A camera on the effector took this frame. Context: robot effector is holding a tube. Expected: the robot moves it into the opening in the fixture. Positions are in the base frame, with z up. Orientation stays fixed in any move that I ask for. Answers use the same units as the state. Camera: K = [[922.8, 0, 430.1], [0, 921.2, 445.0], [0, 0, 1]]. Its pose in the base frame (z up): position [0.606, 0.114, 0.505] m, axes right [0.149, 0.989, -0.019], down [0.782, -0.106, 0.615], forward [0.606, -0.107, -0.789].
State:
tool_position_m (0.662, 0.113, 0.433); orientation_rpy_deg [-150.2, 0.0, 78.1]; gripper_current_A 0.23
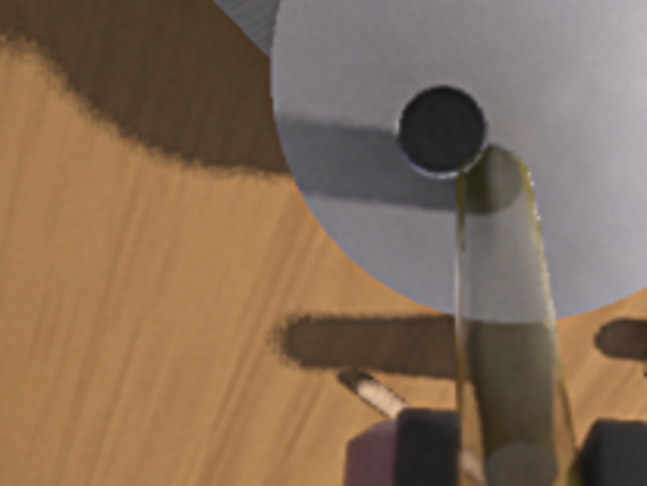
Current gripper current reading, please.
0.23 A
